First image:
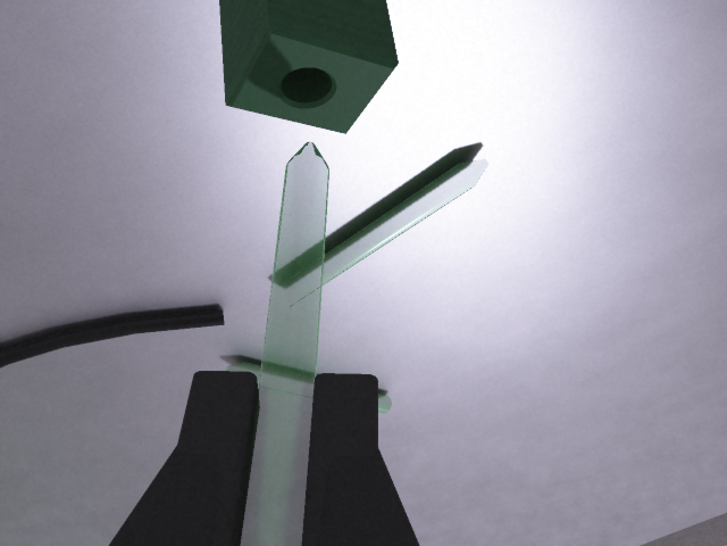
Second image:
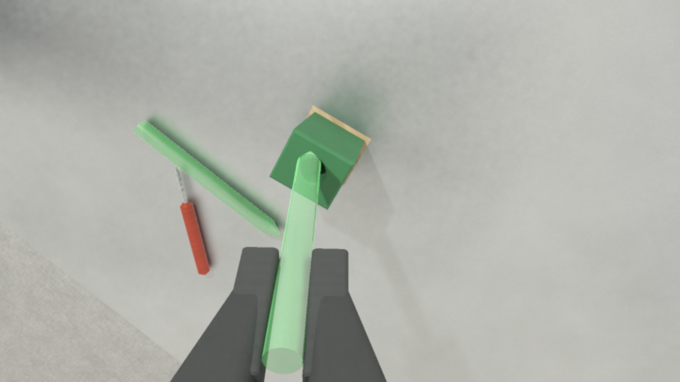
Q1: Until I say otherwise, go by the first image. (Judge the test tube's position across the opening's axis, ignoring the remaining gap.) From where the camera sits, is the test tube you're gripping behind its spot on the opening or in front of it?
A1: Behind
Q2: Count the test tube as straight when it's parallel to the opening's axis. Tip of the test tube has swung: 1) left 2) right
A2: 2
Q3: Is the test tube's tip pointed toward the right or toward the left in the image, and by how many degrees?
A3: Toward the right, 7.7°
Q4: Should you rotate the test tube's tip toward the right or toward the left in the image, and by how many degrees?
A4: Toward the left, 7.7°
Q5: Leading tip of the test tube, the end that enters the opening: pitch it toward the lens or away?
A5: Toward the lens
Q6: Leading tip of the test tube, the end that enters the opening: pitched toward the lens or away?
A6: Away
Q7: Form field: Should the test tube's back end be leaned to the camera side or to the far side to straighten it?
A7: The back end should be leaned 14.1° to the far side.
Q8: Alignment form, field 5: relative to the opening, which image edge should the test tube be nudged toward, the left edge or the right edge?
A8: Right edge
